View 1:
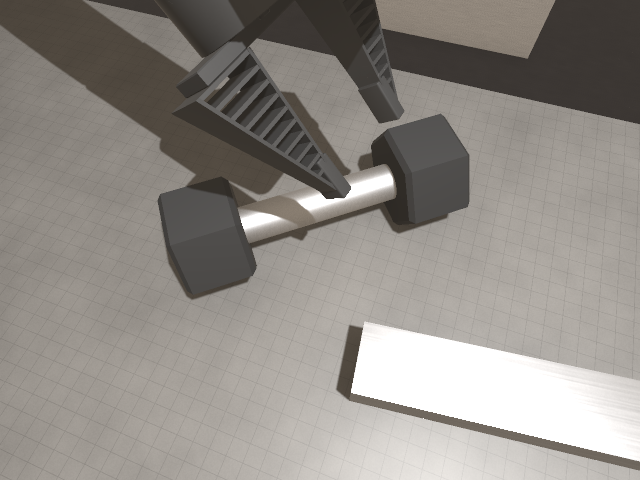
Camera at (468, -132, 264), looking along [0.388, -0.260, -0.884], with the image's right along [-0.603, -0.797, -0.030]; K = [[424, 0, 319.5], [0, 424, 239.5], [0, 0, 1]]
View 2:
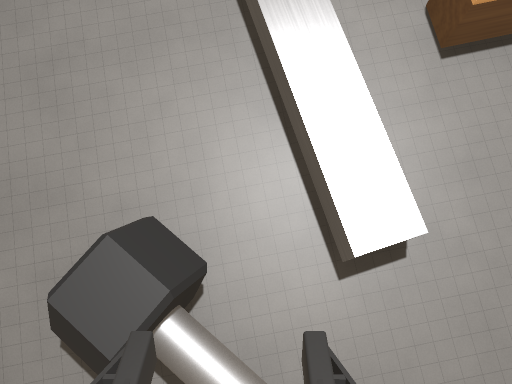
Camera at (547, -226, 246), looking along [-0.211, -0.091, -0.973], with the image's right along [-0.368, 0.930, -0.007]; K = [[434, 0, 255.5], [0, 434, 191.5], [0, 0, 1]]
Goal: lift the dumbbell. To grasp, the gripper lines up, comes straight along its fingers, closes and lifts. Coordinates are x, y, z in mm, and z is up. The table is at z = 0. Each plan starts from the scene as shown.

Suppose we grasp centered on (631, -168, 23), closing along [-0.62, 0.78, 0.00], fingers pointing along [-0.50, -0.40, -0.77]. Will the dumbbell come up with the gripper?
No.

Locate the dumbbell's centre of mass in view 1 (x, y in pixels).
(317, 203)

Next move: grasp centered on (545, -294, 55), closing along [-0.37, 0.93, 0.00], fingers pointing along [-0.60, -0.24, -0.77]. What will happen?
It slips out of the fingers as they lift.
